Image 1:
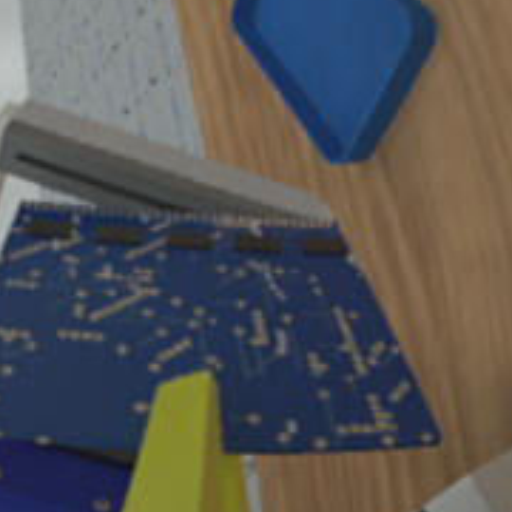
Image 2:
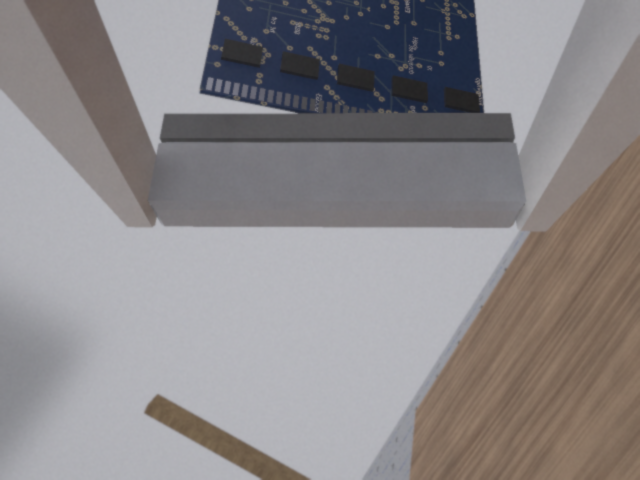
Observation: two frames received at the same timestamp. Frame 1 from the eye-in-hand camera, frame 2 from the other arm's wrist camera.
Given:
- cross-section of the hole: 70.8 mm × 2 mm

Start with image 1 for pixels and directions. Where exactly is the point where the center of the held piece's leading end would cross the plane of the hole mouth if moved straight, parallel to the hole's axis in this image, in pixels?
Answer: (181, 211)

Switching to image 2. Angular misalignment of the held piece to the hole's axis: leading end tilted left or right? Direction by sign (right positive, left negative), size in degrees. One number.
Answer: -3

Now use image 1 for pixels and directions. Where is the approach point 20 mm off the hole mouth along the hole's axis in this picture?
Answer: (166, 253)

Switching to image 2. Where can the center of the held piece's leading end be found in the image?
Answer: (349, 121)

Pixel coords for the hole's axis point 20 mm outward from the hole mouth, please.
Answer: (336, 64)

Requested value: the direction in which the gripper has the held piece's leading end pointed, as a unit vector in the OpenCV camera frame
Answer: [-0.06, 0.88, -0.46]

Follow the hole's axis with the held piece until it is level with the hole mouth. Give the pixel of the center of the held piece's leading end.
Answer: (349, 127)

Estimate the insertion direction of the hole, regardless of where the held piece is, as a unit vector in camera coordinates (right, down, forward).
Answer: [-0.02, 0.88, -0.47]

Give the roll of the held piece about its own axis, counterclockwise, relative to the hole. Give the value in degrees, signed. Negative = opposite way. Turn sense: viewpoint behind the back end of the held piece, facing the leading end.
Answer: 15

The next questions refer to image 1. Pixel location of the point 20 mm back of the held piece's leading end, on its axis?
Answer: (185, 264)

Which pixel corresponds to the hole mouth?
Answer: (168, 207)

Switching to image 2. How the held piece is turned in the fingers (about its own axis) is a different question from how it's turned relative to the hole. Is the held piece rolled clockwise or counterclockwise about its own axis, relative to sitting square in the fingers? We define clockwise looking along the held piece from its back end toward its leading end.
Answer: clockwise

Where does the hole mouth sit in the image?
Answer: (336, 127)

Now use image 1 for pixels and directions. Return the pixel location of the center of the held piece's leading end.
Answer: (181, 215)
